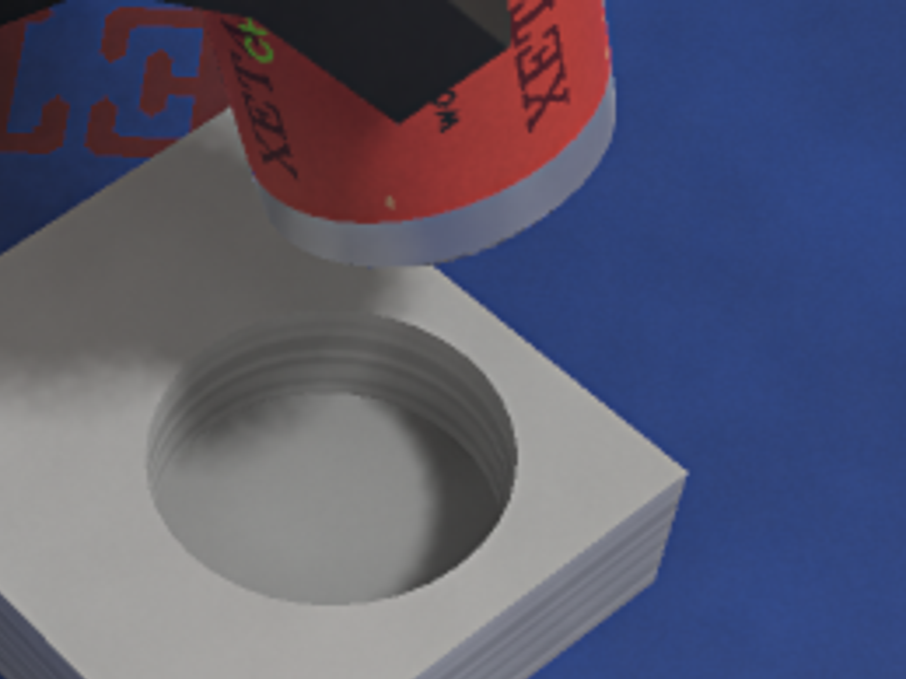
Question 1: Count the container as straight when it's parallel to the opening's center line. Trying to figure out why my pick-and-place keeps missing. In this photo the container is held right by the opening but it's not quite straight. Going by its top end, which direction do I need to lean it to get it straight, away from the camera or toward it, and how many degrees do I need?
Toward the camera, 6°
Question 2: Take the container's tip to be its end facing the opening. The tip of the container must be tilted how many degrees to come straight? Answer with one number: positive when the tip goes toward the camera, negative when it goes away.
-6°
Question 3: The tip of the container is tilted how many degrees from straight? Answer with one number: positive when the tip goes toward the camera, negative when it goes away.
+6°
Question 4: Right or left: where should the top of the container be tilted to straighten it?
right
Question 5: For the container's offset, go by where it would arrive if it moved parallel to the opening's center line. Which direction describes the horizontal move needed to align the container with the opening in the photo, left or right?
Left
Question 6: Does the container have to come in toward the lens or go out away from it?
in
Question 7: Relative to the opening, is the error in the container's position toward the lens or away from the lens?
Away from the lens
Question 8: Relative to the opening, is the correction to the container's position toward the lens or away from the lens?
Toward the lens
